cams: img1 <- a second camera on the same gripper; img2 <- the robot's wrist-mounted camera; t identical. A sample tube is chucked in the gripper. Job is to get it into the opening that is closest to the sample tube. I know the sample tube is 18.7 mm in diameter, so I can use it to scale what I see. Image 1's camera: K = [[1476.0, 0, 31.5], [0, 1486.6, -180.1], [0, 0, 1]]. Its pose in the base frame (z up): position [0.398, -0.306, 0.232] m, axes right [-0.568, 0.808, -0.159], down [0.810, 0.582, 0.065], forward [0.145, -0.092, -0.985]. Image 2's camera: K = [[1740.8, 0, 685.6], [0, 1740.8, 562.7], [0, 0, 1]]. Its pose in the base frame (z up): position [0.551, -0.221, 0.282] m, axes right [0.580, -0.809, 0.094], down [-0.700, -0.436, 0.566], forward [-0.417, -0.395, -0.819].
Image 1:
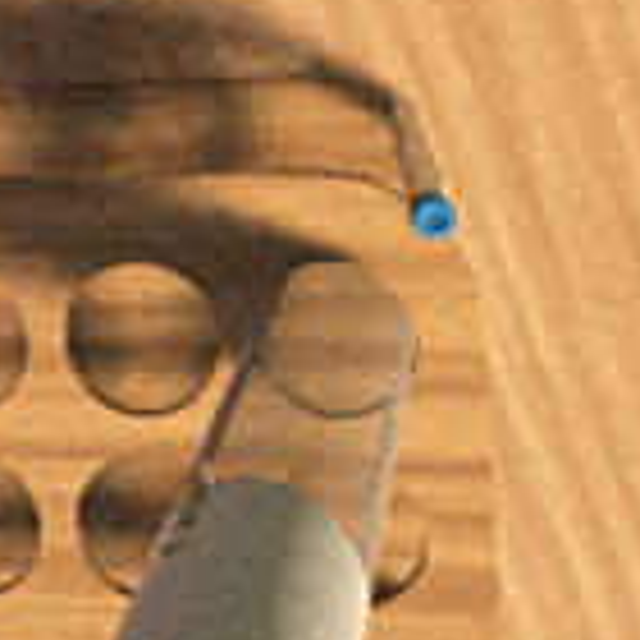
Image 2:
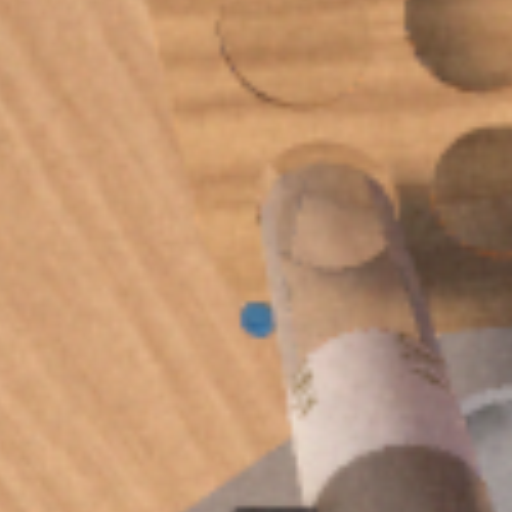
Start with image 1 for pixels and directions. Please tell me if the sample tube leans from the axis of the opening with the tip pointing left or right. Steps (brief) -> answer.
Tip at [336, 333]
50 mm back along its center line: [267, 558]
If it were straight, that would be at [361, 562]
The difference has a component of 94.5 px left
At about 11.27 px/mm, that's 94.5 / 11.27 = 8.4 mm
Its back end leans asin(8.4 / 50) = 10° that way, so its tip points right
Answer: right
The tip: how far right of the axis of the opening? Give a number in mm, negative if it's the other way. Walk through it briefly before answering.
Tip at [336, 333], opening at [335, 340]
Gap along the axis ≈ 1.6 mm
Pushed straight in, it lands at [336, 328]
Its miss has a component of 1.8 px right
Scale that way ≈ 8.22 px/mm
Offset = 1.8 / 8.22 = 0.2 mm
Answer: 0.2
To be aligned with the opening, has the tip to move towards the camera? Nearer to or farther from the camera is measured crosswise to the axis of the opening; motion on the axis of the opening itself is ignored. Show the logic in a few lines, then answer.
Image 1: tip at [336, 333], opening at [335, 340]
Image 2: tip at [328, 224], opening at [328, 208]
Let g be the gap along the axis, d the offset away from image 1's camera, and s the offset to the right in image 1
s ≈ 0.2 mm
In image 1 it looks -0.8 mm out along the axis: 0.39 g + 0.92 d = -0.8
In image 2 it looks 2.0 mm out along the axis: 0.4 g - 0.85 d + 0.35 s = 2.0
Solving: g = 1.6 mm, d = -1.5 mm
Answer: no
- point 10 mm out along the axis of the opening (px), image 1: [339, 376]
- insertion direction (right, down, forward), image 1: [0.16, -0.06, 0.99]
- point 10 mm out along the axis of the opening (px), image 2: [322, 238]
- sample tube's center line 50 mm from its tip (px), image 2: [368, 388]
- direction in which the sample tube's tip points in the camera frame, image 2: [-0.26, -0.54, 0.80]
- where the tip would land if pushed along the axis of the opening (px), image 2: [329, 219]
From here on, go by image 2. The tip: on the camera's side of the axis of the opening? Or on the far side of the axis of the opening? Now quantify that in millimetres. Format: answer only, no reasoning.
far side, 1.5 mm
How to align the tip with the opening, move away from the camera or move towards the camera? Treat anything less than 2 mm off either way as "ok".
ok
